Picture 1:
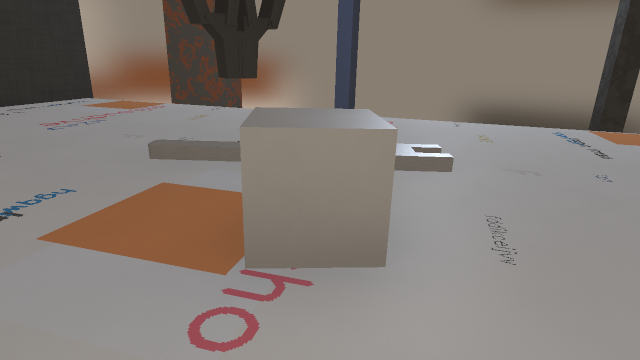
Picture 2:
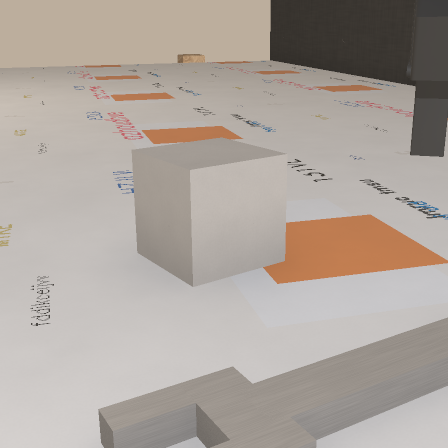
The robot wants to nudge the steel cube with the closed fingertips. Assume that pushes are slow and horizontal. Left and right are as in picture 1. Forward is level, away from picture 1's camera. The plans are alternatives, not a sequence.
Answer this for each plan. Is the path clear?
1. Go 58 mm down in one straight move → Yes.
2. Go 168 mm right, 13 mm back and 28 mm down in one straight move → Yes.
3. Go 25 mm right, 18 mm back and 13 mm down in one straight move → Yes.
